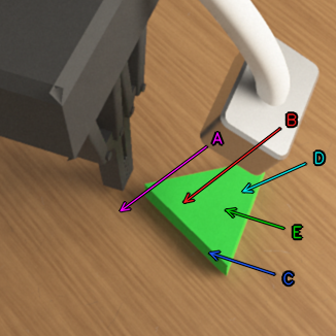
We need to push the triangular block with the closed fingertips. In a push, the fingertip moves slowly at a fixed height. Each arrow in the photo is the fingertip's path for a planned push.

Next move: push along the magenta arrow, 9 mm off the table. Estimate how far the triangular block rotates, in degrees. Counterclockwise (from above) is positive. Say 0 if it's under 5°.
18
